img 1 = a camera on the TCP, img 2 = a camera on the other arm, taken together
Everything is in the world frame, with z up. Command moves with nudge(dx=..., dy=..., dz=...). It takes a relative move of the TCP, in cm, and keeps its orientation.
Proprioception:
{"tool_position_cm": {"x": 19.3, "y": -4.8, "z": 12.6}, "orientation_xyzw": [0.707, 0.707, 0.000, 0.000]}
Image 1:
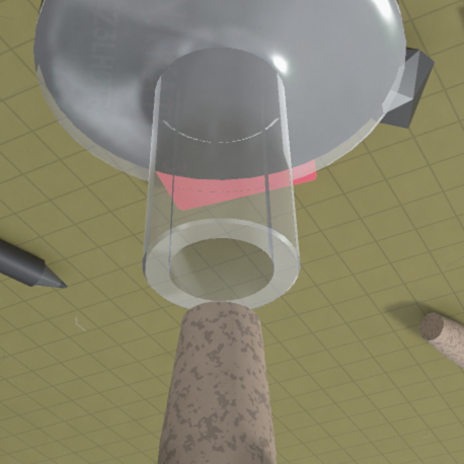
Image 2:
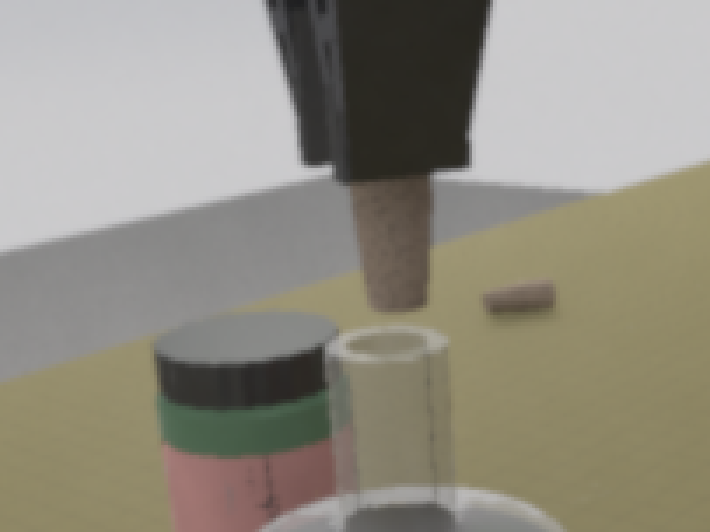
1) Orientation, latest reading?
[0.707, 0.707, 0.000, 0.000]

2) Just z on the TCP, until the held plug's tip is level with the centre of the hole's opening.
nudge(dx=0.0, dy=0.0, dz=-0.6)
